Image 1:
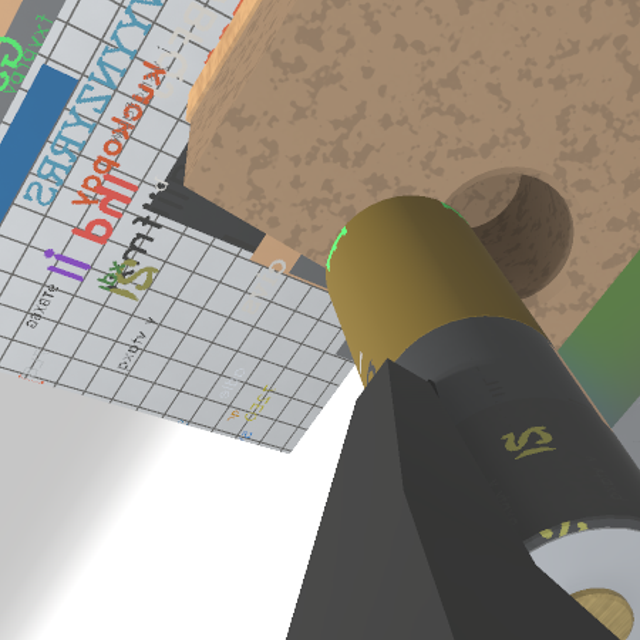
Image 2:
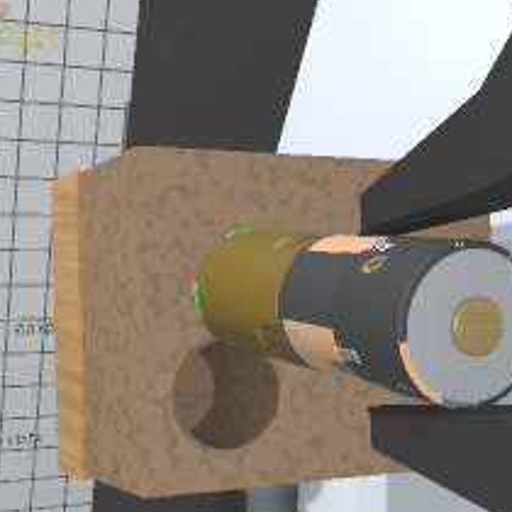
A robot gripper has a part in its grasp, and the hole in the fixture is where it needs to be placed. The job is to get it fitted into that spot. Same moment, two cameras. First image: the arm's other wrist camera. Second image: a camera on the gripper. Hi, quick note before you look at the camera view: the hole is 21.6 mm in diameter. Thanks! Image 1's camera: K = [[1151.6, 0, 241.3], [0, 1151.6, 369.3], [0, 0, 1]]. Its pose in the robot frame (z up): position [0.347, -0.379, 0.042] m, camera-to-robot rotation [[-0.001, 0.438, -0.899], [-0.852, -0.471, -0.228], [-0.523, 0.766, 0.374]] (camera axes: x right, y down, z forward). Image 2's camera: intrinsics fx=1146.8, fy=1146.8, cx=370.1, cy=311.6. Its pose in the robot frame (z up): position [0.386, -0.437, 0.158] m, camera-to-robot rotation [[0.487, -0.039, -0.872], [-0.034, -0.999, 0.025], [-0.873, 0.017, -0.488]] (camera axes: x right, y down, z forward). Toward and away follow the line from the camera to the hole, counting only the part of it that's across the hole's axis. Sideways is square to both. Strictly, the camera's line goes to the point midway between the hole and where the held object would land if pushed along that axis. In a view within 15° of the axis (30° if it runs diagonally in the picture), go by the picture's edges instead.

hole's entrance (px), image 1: x=506, y=243
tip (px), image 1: x=401, y=267
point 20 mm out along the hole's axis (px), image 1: x=537, y=293
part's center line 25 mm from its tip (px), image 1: x=448, y=356
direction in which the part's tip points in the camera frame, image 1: [-0.10, -0.50, 0.86]
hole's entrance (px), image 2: x=232, y=395
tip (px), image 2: x=249, y=289
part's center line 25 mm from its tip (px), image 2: x=312, y=299
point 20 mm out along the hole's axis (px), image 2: x=274, y=399
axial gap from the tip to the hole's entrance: 23.4 mm
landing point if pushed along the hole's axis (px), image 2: x=201, y=294
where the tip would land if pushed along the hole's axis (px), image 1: x=381, y=211

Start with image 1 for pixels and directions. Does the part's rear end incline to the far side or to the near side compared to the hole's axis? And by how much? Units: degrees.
far side, 5.4 deg

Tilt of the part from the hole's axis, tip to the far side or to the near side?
near side

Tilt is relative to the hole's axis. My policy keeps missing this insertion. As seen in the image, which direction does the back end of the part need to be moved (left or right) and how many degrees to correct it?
Left, 2.7 degrees

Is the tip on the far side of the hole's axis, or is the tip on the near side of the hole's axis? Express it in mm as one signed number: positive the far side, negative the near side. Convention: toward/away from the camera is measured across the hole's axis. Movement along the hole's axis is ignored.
-14.4

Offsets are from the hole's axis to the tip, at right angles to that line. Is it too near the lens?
Yes

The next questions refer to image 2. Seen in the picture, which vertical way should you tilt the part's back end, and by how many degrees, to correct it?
Up, 6.1°

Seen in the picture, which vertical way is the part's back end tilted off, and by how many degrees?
Down, 6.1°
